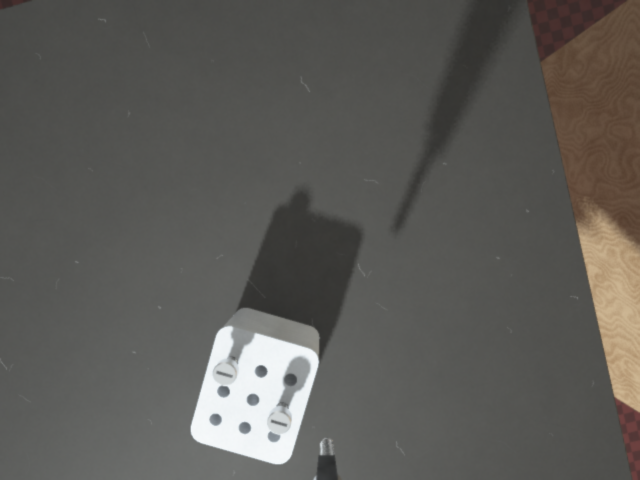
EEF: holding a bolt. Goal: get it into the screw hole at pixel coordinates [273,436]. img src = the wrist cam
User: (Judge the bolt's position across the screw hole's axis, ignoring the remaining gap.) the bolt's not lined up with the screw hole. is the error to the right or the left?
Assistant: to the right
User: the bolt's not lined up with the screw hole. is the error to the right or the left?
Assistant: to the right
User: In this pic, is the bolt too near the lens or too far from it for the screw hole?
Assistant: Too near
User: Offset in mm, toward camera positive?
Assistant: 12 mm
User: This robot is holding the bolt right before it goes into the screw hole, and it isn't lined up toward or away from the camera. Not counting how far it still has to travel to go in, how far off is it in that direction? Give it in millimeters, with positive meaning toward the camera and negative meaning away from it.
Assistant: +12 mm
